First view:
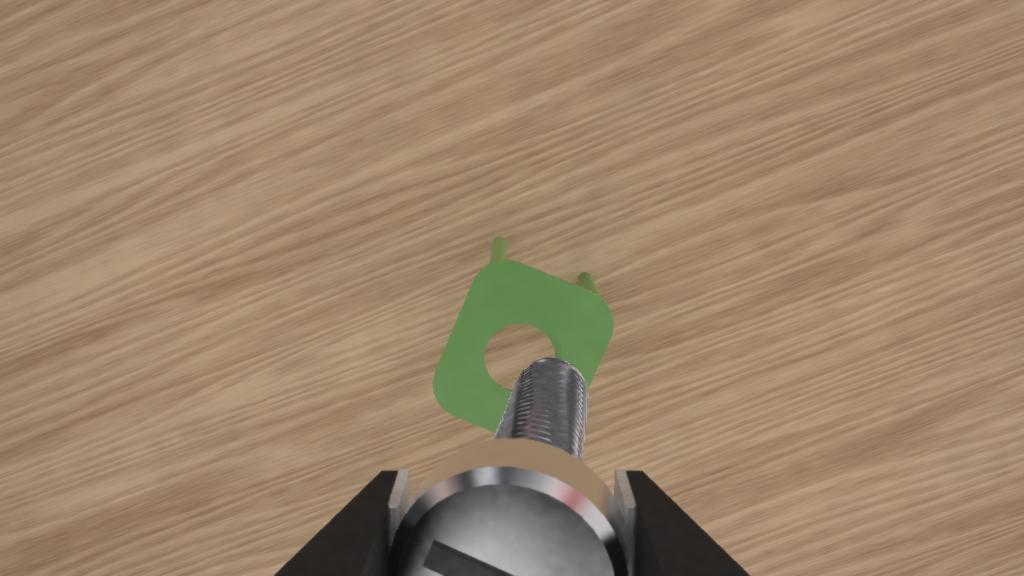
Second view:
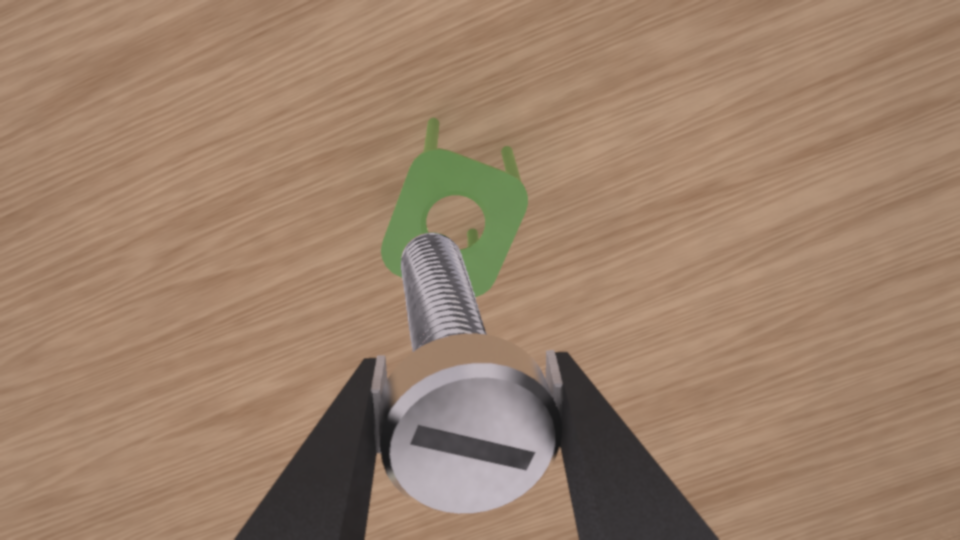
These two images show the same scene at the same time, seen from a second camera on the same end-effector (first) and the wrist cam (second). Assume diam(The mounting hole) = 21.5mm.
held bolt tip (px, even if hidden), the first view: (551, 392)
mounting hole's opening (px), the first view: (519, 359)
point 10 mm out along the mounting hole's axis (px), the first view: (520, 369)
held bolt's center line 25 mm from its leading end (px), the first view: (543, 425)
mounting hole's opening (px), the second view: (455, 224)
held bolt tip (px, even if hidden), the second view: (430, 259)
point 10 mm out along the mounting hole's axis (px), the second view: (455, 234)
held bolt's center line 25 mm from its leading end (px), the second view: (438, 293)
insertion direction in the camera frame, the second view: [-0.03, -0.41, 0.91]
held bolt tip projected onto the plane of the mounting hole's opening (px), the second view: (433, 225)
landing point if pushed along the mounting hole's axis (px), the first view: (546, 358)
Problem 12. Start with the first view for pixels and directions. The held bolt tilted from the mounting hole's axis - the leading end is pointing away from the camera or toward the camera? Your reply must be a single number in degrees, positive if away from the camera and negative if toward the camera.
1
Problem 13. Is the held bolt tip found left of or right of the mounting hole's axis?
right
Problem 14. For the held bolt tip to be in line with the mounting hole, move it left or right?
left
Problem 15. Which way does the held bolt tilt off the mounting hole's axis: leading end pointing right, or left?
right
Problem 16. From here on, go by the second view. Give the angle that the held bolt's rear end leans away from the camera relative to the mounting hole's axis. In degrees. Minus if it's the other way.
0
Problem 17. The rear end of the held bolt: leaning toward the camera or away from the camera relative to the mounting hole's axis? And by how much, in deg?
0°
